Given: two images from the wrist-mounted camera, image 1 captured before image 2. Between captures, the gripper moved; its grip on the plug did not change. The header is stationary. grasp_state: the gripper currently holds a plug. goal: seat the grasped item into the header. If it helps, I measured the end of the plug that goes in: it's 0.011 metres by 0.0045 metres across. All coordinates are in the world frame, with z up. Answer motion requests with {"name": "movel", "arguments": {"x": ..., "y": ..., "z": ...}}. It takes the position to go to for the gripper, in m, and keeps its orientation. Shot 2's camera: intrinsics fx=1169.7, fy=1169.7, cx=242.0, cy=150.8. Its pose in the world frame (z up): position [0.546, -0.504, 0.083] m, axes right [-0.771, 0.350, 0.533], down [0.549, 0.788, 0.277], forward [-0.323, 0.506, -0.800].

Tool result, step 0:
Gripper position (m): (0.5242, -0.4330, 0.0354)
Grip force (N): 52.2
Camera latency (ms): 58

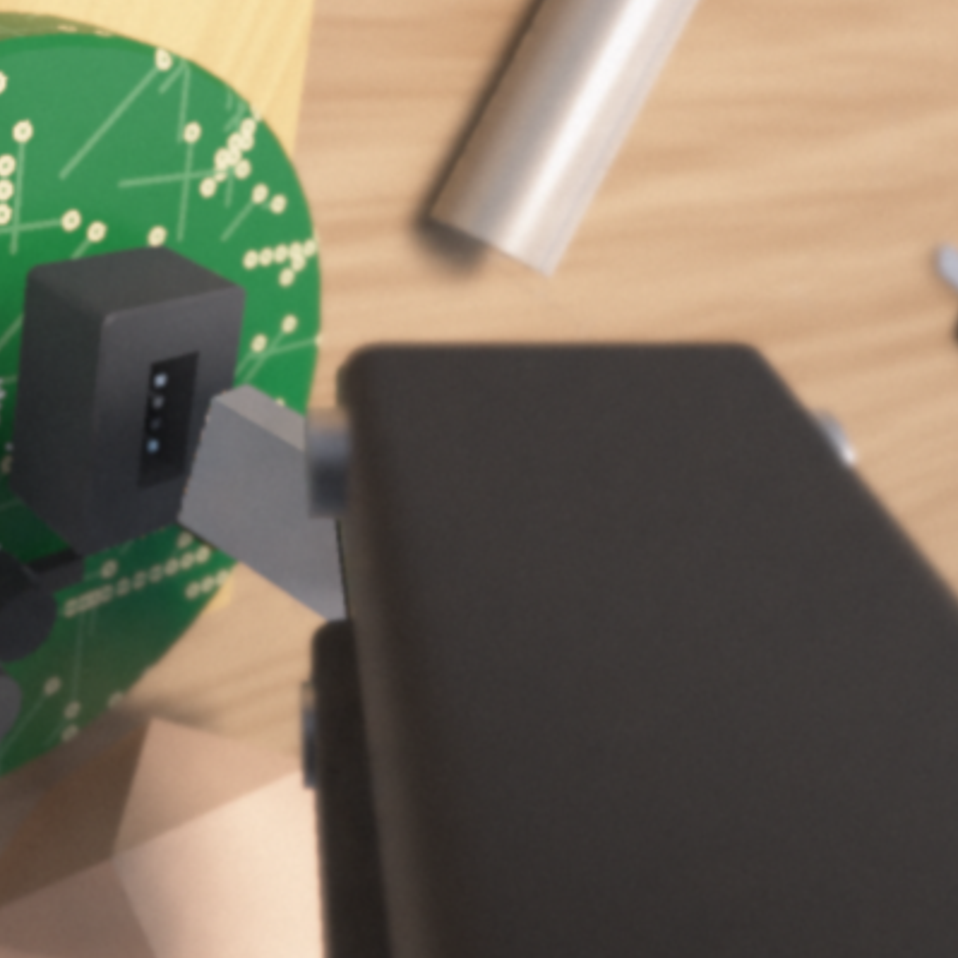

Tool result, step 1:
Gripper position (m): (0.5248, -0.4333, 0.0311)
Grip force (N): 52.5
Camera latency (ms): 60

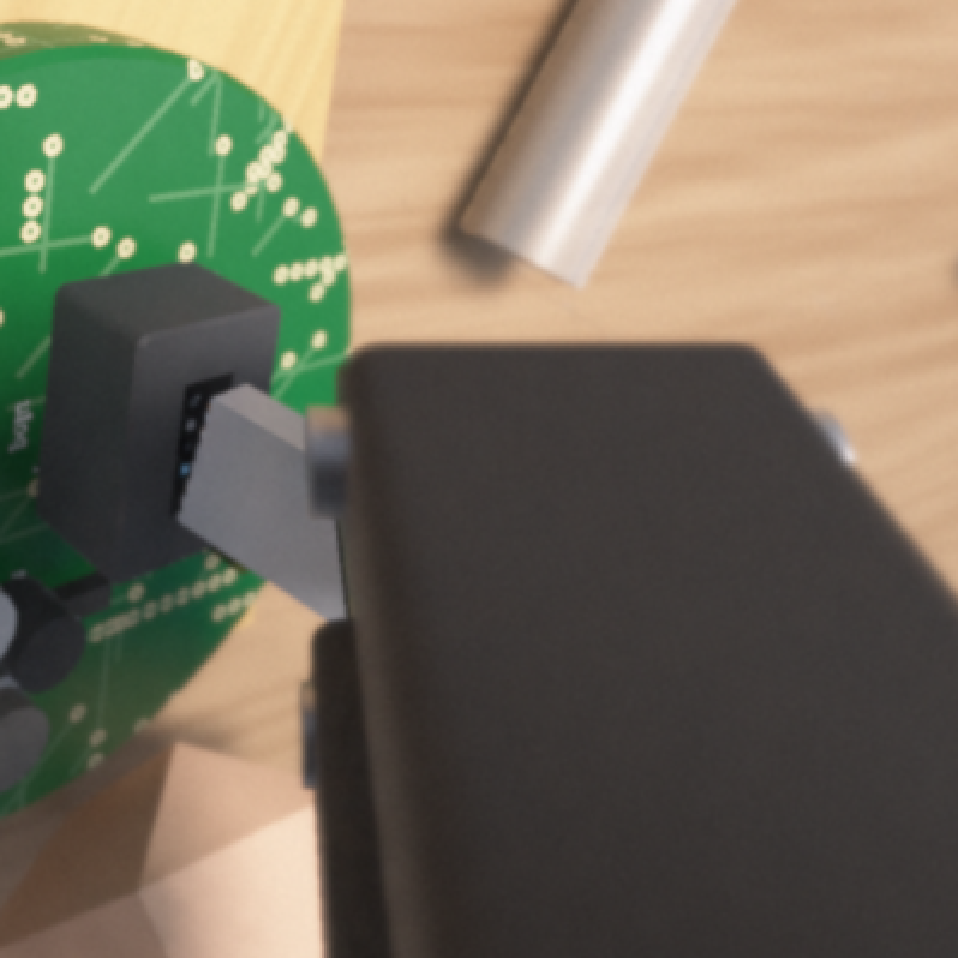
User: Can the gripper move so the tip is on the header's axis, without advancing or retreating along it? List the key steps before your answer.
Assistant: Now at (0.5248, -0.4333, 0.0311)
Move by (0.0000, 0.0001, 0.0000)
x: 0.5248 + 0.0000 = 0.5248
y: -0.4333 + 0.0001 = -0.4332
z: 0.0311 + 0.0000 = 0.0311
So: {"name": "movel", "arguments": {"x": 0.5248, "y": -0.4332, "z": 0.0311}}
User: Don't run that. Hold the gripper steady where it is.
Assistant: {"name": "movel", "arguments": {"x": 0.5248, "y": -0.4333, "z": 0.0311}}
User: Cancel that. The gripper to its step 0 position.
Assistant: {"name": "movel", "arguments": {"x": 0.5242, "y": -0.4330, "z": 0.0354}}
